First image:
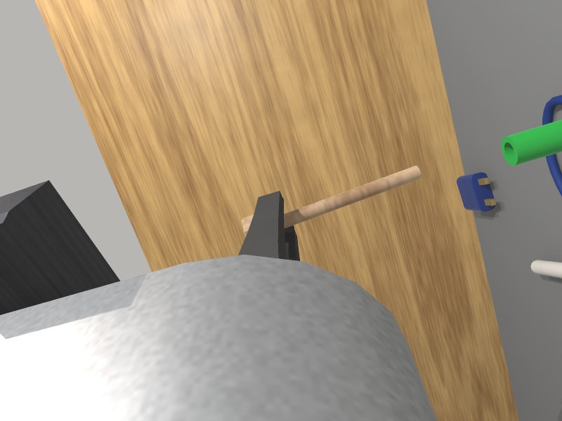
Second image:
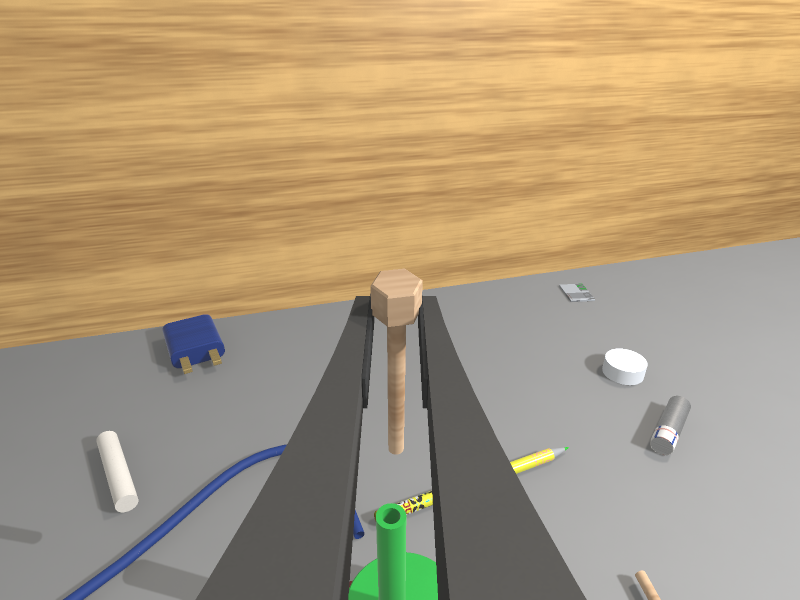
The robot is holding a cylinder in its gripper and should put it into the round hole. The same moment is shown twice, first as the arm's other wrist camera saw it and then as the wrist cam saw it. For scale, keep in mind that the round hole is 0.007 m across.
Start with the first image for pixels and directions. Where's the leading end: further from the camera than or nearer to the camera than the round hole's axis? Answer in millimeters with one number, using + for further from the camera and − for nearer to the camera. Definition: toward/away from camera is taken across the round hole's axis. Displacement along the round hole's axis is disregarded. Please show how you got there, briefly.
The first image: leading end at [417, 172], round hole at [509, 151]
The second image: leading end at [396, 448], round hole at [391, 515]
Let g be the gap along the axis, d the offset away from the first image's camera, and s the offset downward in the first image
s ≈ -2.4 mm
In the first image it looks 30.7 mm out along the axis: 0.91 g + 0.4 d = 30.7
In the second image it looks 2.0 mm across the axis (right is positive): -0.46 d - 0.89 s = 2.0
Solving: g = 33.6 mm, d = 0.3 mm
Answer: 0.3

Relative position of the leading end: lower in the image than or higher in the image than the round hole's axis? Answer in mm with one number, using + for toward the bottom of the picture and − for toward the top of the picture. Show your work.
Leading end at [417, 172], round hole at [509, 151]
Gap along the axis ≈ 33.5 mm
Pushed straight in, it lands at [507, 145]
Its miss has a component of 6.3 px toward the top of the picture
Scale that way ≈ 2.66 px/mm
Offset = 6.3 / 2.66 = 2.4 mm
Answer: -2.4

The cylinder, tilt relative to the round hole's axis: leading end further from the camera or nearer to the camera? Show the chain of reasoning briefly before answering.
If it were straight, the cylinder would be seen about 78° from end-on
It's seen about 70° from end-on
Its tail end leans 78 - 70 = 8° nearer to the camera, so its leading end points further from the camera
Answer: Further
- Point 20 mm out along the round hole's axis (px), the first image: [455, 167]
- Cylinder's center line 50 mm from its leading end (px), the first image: [297, 216]
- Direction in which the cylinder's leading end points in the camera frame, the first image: [0.94, -0.35, -0.02]
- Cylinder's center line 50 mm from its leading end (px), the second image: [396, 340]
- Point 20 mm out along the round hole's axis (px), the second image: [390, 478]
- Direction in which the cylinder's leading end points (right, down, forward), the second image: [-0.01, 0.78, 0.62]
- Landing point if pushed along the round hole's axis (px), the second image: [396, 512]

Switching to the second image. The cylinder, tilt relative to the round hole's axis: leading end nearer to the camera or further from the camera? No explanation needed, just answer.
Further

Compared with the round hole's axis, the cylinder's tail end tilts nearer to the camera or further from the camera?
Nearer
